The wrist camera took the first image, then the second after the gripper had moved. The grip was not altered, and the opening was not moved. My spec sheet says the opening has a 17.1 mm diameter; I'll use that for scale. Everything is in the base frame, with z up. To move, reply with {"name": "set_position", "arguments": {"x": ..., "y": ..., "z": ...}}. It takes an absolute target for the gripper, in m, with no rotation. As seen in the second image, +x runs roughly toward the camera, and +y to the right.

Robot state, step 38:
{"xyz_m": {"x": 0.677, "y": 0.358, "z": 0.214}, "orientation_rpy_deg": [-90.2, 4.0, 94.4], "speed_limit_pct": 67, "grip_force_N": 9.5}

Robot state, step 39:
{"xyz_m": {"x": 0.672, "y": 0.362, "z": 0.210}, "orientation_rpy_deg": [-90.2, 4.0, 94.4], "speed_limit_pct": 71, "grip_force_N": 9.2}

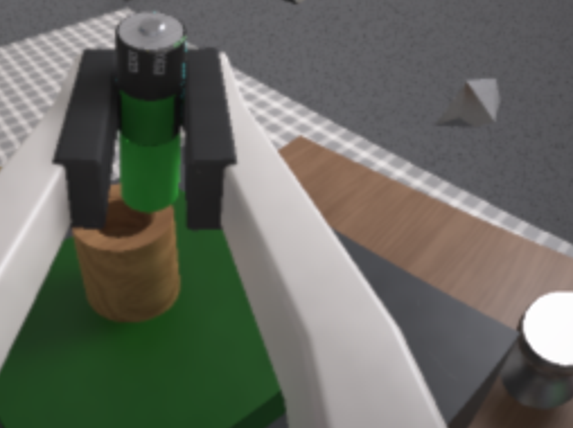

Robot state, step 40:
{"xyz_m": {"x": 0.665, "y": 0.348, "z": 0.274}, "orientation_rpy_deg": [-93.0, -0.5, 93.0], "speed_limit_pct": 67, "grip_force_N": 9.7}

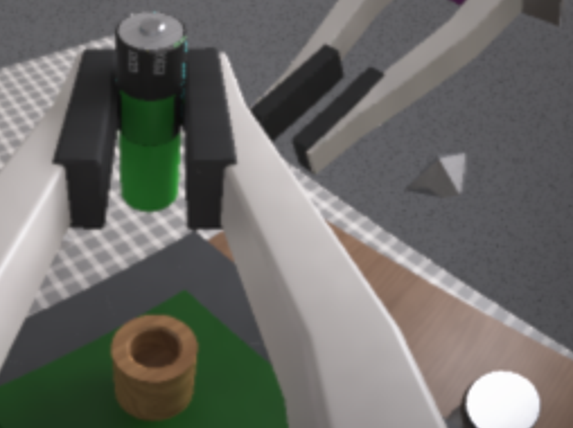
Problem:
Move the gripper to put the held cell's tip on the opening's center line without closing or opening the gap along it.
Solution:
{"name": "set_position", "arguments": {"x": 0.659, "y": 0.349, "z": 0.274}}

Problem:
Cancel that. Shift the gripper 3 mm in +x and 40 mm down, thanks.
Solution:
{"name": "set_position", "arguments": {"x": 0.668, "y": 0.348, "z": 0.234}}

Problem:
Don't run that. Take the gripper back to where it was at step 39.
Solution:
{"name": "set_position", "arguments": {"x": 0.672, "y": 0.362, "z": 0.210}}
